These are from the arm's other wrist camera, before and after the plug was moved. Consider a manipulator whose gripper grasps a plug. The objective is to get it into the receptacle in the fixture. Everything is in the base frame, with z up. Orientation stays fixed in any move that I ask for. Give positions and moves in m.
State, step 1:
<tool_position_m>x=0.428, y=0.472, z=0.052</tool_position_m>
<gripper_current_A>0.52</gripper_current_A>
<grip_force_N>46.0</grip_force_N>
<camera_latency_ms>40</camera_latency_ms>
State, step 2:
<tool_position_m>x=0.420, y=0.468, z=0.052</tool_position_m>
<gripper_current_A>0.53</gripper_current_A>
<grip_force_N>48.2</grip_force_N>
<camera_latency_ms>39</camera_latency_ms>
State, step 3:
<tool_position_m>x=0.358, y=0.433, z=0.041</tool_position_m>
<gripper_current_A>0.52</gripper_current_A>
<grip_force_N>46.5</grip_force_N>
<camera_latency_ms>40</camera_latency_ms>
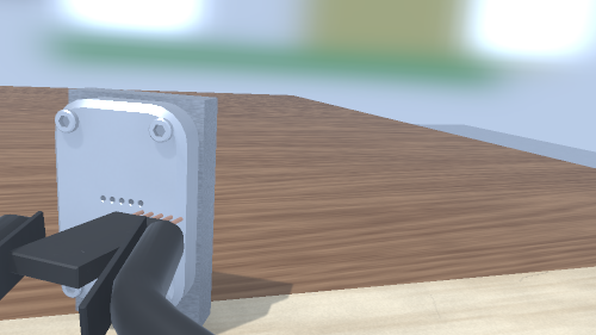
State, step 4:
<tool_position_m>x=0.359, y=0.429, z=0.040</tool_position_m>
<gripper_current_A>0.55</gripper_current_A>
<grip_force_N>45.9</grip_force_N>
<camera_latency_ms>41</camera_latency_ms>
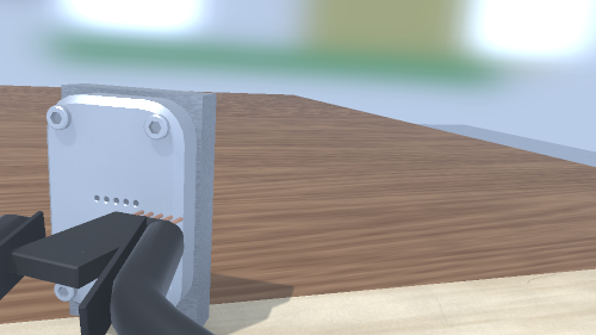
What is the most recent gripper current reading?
0.55 A
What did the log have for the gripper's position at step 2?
x=0.420, y=0.468, z=0.052
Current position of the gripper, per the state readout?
x=0.359, y=0.429, z=0.040
